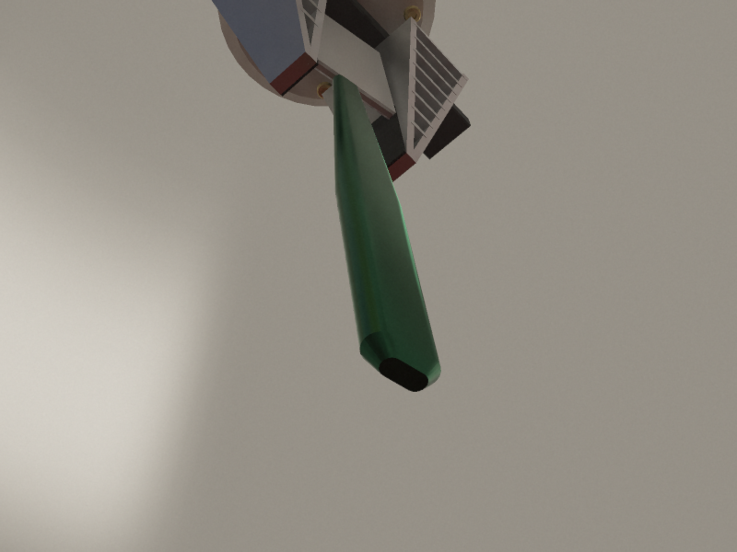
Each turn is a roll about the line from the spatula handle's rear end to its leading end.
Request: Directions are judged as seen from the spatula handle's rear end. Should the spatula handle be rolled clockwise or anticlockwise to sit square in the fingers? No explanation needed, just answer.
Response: Anticlockwise
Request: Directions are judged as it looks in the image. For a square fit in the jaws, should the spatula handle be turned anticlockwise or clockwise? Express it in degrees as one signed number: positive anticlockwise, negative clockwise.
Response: -10
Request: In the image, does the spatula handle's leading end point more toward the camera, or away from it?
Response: Toward
